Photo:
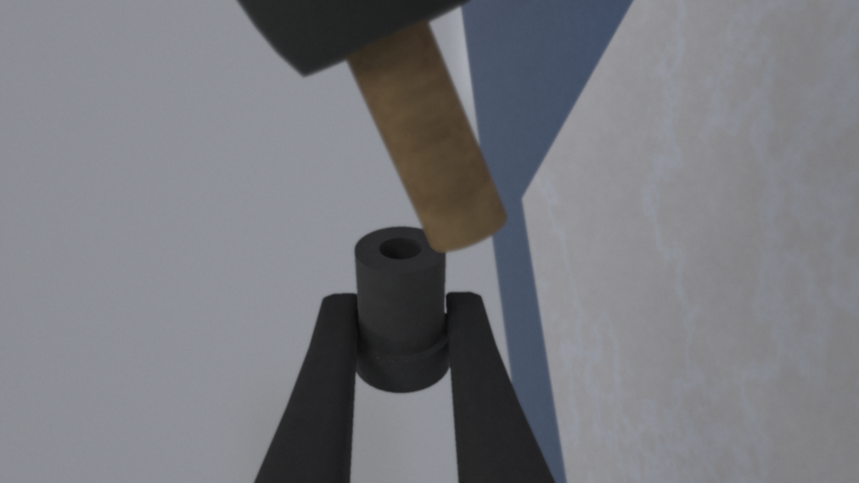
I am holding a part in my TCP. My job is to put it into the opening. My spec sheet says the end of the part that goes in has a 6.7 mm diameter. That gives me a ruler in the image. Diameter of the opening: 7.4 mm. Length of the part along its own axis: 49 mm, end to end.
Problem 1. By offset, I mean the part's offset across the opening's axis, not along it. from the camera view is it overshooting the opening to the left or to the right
to the right
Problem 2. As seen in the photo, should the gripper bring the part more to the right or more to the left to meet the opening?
It should bring it more to the left.
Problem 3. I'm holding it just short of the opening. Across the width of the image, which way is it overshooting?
To the right.
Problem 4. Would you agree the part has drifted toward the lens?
Yes
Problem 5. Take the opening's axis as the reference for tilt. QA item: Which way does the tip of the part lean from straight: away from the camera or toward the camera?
The tip leans 12° toward the camera.
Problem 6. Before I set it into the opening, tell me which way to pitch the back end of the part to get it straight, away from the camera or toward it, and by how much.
Toward the camera by 12°
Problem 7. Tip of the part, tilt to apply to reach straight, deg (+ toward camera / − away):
-12°
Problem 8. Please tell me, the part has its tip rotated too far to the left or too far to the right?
Too far to the right.
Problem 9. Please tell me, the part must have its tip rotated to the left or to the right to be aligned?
To the left.
